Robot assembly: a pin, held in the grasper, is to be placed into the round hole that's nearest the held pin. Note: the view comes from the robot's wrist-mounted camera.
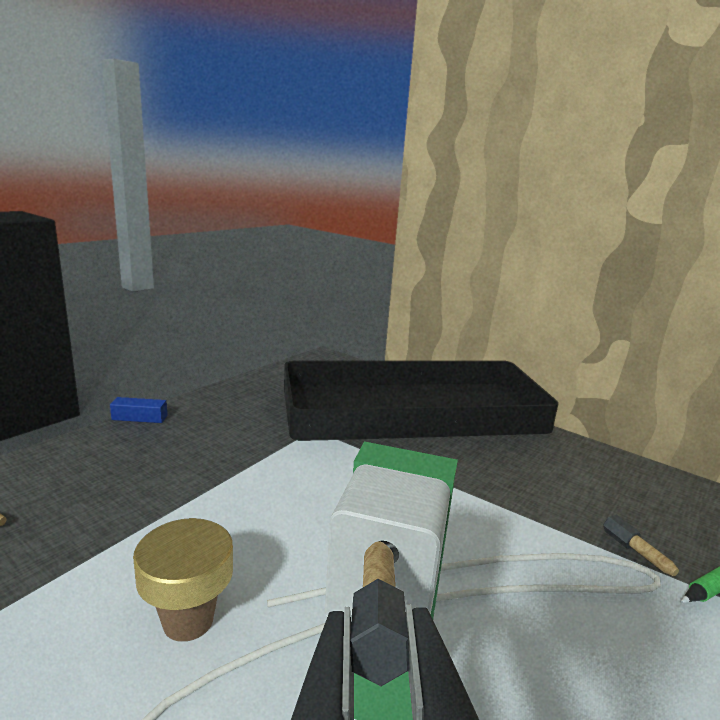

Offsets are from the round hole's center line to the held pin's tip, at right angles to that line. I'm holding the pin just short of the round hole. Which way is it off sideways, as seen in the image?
Left.

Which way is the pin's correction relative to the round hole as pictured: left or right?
Right

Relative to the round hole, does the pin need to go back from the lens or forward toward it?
Back from the lens, 4.1 mm.

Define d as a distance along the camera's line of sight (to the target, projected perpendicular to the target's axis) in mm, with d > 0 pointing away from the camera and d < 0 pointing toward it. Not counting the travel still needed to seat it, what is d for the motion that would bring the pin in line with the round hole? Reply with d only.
4.1

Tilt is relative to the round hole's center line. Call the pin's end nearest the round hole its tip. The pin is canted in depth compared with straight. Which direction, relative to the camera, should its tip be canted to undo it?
Toward the camera

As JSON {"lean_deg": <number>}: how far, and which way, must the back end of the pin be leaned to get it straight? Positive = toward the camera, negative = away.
{"lean_deg": -17.5}

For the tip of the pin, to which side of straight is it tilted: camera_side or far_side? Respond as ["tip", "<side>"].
["tip", "far_side"]

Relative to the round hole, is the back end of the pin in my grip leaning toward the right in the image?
Yes

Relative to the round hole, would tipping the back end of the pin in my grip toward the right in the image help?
No
